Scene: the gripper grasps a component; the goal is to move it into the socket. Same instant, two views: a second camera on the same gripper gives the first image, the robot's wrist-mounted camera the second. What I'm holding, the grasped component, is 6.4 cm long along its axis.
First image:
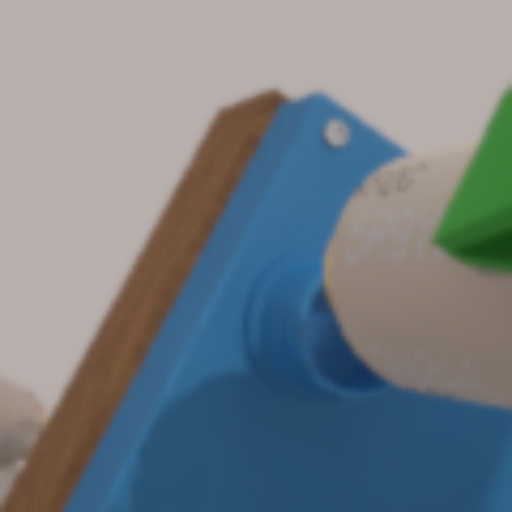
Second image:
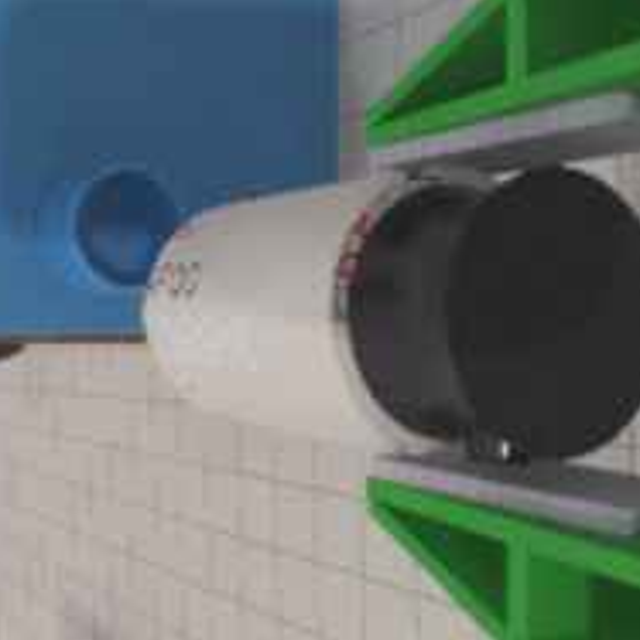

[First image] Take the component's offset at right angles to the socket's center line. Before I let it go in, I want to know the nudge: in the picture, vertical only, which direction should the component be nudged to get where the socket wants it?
Down
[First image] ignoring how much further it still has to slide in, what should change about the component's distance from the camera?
make it farther
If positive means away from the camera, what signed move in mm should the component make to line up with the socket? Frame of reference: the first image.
+12 mm
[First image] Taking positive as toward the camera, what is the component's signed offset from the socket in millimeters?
+12 mm
